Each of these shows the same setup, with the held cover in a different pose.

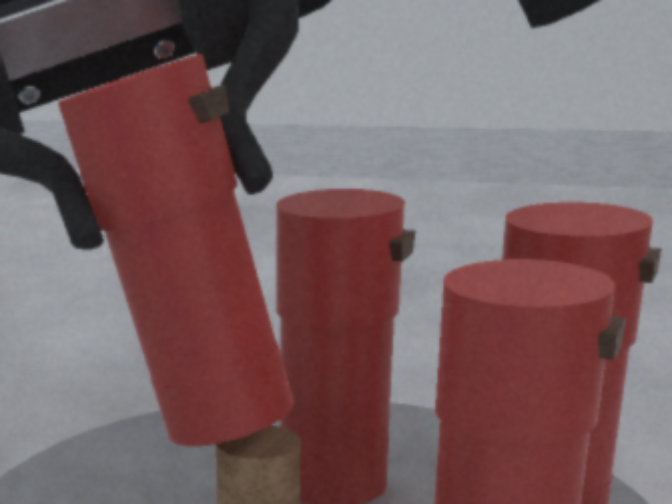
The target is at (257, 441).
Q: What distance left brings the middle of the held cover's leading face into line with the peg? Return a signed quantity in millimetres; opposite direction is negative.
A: -5.6

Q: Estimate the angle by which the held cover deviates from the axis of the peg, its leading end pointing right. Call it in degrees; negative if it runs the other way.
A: 15

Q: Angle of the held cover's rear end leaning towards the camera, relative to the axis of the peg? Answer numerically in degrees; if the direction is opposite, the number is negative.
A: -5
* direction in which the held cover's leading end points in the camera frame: [0.30, 0.90, 0.32]
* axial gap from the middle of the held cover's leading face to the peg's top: 5.3 mm

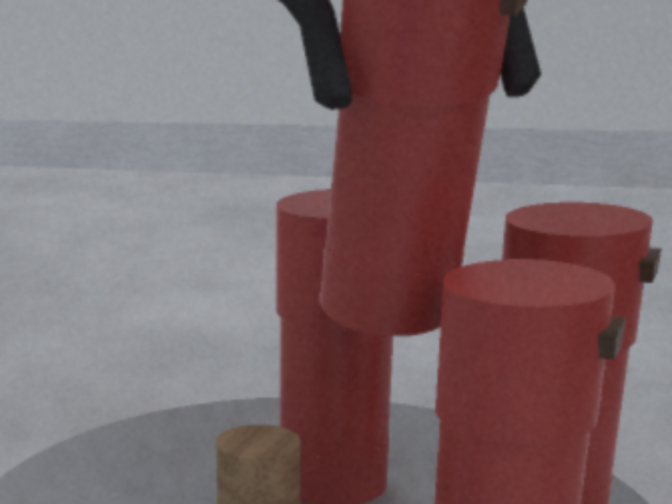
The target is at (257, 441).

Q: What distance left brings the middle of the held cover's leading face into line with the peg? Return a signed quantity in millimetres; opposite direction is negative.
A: 26.0

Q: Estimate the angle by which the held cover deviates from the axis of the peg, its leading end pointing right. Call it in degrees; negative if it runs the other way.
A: -4

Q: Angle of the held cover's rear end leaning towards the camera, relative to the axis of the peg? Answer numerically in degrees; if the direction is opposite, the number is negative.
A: 10
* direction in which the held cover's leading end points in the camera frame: [0.02, 0.80, 0.60]
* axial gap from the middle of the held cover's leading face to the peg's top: 27.2 mm
